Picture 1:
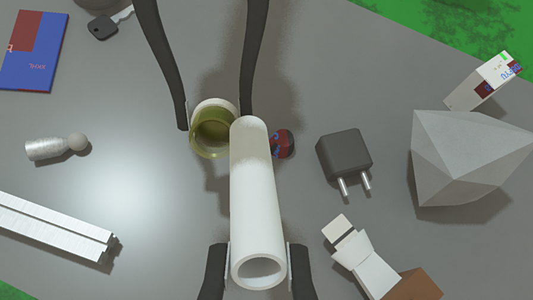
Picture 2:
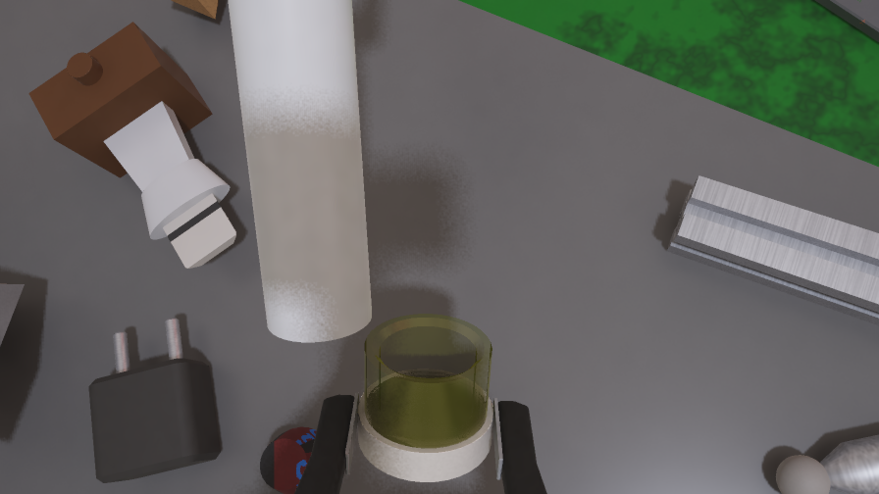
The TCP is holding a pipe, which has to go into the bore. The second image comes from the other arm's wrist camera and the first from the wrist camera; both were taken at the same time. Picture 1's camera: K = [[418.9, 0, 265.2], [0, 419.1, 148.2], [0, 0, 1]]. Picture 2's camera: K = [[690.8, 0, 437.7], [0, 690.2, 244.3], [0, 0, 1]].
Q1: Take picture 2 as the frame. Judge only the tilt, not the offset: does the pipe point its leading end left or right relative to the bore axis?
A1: right
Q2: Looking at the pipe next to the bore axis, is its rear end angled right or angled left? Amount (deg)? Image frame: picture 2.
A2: 3° left
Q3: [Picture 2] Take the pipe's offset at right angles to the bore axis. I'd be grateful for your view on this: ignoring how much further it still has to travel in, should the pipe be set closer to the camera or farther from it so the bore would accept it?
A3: farther
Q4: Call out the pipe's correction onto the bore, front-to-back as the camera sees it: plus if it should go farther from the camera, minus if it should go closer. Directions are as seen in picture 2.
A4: +7 mm
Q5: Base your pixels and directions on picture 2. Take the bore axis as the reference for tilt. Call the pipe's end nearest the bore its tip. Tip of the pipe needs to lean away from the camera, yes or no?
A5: Yes
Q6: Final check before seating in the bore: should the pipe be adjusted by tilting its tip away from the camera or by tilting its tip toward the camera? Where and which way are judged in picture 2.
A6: It should be adjusted by tilting its tip 5° away from the camera.
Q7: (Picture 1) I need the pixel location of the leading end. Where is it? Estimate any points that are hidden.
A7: (248, 132)
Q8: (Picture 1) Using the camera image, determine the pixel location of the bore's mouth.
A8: (212, 138)
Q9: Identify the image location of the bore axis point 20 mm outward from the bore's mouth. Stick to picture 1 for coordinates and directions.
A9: (208, 156)
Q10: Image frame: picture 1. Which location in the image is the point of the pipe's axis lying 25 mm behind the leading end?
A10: (250, 158)
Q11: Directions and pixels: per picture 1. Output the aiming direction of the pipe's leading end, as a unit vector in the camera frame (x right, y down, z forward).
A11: [-0.08, -0.55, 0.83]
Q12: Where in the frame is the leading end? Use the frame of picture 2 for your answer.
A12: (320, 318)
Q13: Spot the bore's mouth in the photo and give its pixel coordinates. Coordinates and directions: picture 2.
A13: (428, 345)
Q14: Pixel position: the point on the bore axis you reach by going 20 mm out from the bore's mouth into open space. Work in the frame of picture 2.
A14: (431, 261)
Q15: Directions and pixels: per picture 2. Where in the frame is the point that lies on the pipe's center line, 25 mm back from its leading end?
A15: (308, 196)
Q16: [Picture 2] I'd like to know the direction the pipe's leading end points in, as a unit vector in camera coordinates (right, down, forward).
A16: [0.03, 0.94, 0.34]
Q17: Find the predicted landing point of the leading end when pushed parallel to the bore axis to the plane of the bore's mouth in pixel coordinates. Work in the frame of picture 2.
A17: (321, 364)
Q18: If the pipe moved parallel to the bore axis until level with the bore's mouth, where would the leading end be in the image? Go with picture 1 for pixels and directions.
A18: (248, 123)
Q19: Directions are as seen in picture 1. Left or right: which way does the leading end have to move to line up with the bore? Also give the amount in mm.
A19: 19 mm left
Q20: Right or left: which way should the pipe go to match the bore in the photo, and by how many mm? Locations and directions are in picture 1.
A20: Left, 19 mm
